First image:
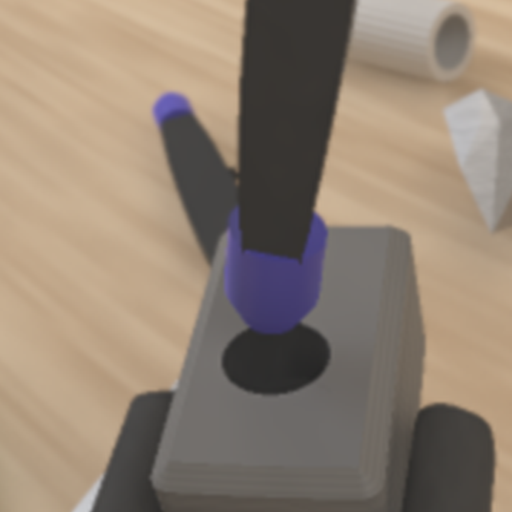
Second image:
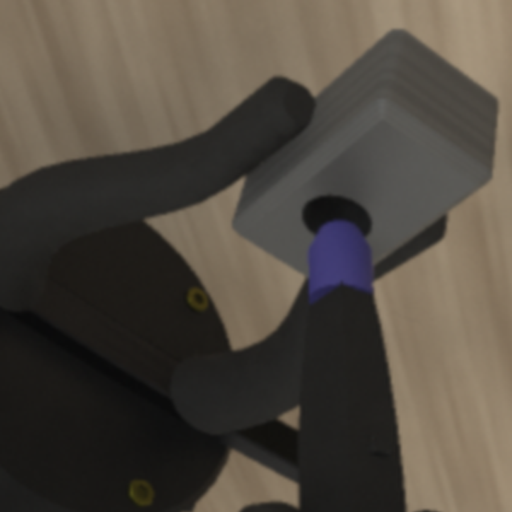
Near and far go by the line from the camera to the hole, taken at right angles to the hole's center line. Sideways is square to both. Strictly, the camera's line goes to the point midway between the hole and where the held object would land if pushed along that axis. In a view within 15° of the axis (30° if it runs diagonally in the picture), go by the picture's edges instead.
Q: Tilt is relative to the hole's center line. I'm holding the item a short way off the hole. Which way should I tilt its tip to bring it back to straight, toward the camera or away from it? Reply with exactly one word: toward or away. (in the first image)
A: toward
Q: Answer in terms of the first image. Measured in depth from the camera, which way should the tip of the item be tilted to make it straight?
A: Toward the camera
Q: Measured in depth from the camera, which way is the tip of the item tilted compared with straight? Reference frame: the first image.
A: Away from the camera
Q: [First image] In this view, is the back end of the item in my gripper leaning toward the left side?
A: No
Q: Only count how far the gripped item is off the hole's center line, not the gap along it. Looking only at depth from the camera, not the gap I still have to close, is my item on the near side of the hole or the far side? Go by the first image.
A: It's on the far side.
